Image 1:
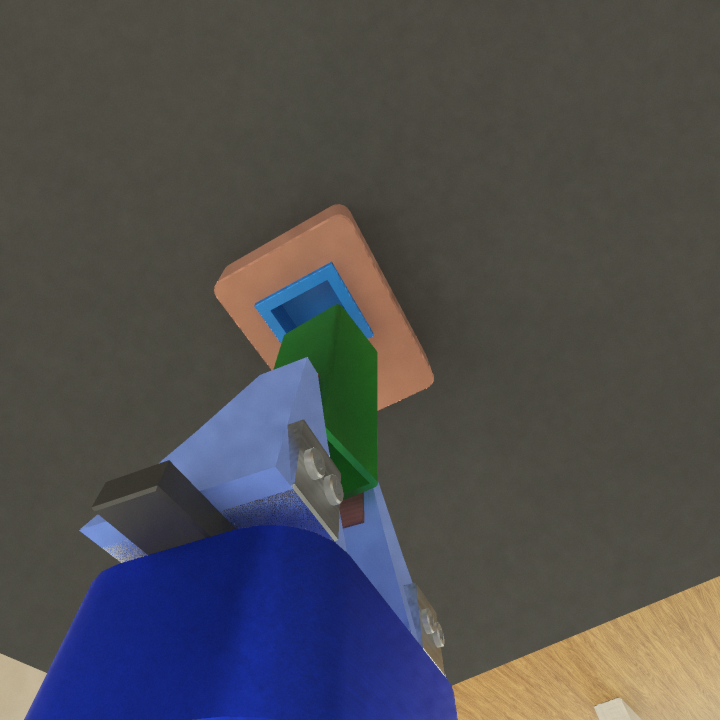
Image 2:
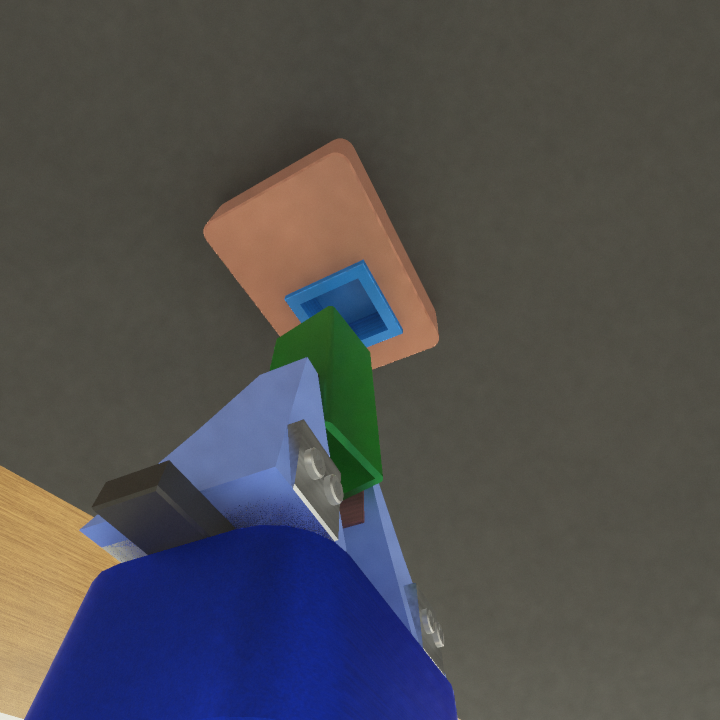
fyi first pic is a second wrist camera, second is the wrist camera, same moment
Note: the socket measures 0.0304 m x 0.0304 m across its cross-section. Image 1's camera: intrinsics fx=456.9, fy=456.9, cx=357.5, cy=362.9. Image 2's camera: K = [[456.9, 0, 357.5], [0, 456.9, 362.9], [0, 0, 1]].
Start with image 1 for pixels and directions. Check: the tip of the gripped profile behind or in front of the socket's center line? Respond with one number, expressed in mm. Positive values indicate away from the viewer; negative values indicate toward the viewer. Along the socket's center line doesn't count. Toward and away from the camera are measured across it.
-0.4
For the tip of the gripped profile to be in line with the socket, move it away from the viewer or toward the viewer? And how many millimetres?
away, 0.4 mm
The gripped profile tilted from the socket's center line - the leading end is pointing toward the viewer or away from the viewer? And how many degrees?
toward, 5°
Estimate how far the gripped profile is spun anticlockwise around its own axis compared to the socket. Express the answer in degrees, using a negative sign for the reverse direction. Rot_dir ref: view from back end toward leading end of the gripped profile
6
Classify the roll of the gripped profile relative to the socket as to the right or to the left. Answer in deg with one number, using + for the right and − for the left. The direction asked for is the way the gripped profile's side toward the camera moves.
-6
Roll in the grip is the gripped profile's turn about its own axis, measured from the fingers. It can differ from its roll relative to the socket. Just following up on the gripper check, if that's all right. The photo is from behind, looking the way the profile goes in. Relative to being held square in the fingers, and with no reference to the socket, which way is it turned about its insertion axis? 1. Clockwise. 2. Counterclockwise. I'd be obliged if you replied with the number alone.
2
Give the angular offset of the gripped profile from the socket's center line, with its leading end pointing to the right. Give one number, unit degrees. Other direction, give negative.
5
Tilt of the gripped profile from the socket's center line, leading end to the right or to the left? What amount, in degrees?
right, 5°
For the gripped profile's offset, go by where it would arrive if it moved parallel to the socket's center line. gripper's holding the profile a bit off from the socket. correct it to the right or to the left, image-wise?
to the left
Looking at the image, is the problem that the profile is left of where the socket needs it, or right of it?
It's right of it.
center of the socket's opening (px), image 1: (315, 321)
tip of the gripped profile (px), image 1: (330, 345)
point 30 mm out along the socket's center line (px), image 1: (313, 352)
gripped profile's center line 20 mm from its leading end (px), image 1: (326, 373)
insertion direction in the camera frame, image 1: [-0.06, -0.51, 0.86]
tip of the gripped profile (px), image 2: (323, 347)
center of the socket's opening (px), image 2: (344, 317)
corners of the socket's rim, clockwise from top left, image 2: (299, 304), (358, 278), (388, 329), (332, 351)
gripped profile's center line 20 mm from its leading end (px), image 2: (322, 375)
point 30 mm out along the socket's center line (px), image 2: (339, 356)
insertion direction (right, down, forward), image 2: [0.06, -0.63, 0.77]
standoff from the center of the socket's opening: 24.1 mm
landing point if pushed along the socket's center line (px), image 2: (329, 316)
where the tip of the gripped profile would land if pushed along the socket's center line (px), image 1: (330, 321)
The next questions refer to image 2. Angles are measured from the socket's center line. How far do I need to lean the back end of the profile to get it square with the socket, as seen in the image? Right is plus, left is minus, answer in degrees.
-4°
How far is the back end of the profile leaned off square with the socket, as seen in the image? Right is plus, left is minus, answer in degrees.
4°
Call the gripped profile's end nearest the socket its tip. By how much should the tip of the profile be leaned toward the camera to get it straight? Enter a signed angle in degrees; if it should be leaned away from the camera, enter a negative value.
6°
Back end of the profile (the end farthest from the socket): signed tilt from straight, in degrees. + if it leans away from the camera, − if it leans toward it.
-6°
